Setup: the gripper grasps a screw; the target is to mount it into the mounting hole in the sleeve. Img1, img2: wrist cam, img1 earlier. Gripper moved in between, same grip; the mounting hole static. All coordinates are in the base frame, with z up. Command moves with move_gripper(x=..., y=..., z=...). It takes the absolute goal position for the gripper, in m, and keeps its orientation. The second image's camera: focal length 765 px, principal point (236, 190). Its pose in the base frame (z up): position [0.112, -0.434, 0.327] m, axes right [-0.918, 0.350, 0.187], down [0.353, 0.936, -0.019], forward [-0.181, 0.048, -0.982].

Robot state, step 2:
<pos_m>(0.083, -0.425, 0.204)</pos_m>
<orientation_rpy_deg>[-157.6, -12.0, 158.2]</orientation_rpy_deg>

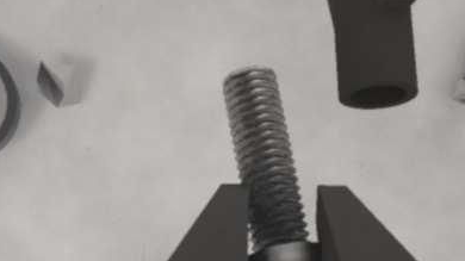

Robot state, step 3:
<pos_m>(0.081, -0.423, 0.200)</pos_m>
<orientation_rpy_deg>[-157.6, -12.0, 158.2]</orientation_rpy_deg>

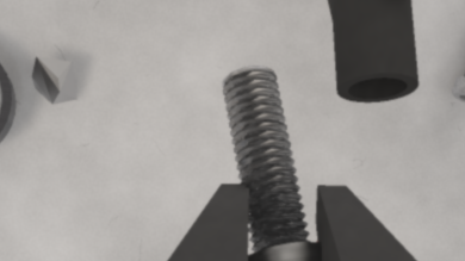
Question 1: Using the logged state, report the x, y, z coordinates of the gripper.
(0.081, -0.423, 0.200)

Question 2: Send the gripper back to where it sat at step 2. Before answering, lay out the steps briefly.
Now at (0.081, -0.423, 0.200)
Move by (0.002, -0.002, 0.004)
x: 0.081 + 0.002 = 0.083
y: -0.423 - 0.002 = -0.425
z: 0.200 + 0.004 = 0.204
=> move_gripper(x=0.083, y=-0.425, z=0.204)
